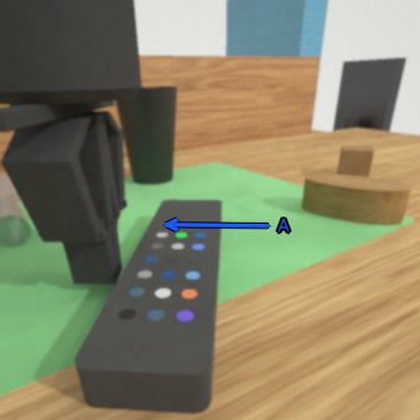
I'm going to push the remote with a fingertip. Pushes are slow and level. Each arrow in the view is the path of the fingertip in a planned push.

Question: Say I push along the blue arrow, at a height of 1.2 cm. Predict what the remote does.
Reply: It slides, and turns counterclockwise by about 25° (seen from above).
